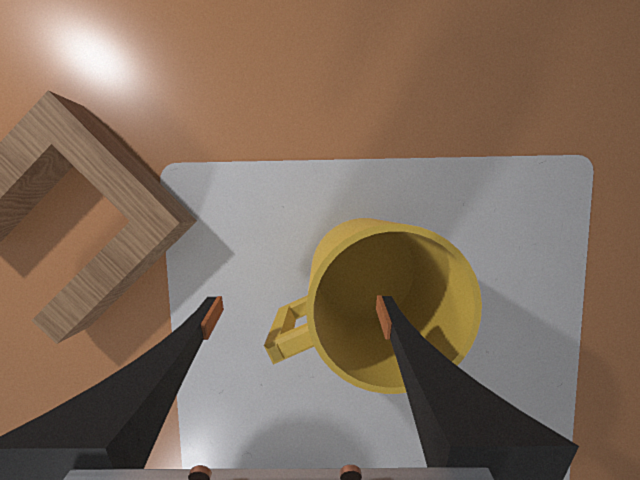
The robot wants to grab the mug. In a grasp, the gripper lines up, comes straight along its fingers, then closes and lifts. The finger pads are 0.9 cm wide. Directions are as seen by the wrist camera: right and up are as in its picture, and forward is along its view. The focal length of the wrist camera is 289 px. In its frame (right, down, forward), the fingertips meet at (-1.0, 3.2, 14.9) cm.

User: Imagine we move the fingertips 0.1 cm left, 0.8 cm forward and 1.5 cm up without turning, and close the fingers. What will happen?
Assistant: It's held firmly, and lifts cleanly.
